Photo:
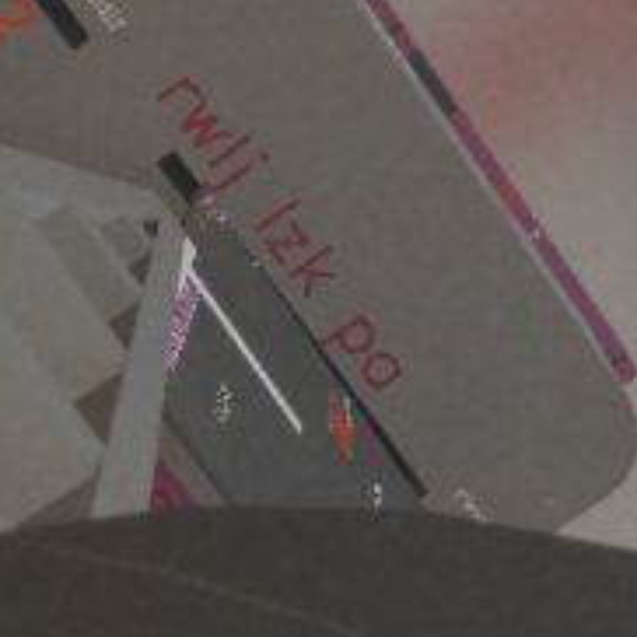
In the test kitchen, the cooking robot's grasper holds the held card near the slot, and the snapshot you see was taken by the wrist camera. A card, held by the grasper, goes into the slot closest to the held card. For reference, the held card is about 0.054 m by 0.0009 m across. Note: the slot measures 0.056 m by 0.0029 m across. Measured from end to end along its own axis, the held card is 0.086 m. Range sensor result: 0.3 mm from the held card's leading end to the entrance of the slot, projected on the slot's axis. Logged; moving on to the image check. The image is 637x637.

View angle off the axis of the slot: 14 degrees
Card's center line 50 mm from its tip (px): [314, 478]
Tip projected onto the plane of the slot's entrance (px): [319, 358]
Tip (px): [319, 358]

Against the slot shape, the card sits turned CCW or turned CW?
CW

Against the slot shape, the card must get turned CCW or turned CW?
CCW

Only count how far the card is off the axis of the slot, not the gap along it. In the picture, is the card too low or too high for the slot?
It's too low in the picture.

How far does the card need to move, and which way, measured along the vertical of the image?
3 mm toward the top

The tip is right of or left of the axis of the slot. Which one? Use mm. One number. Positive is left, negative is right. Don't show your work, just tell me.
-3

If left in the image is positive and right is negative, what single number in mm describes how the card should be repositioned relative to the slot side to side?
+3 mm
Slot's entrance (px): [297, 332]
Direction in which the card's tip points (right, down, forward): [-0.05, -0.30, 0.95]
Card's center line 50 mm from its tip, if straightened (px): [314, 480]
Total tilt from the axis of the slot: 0 degrees
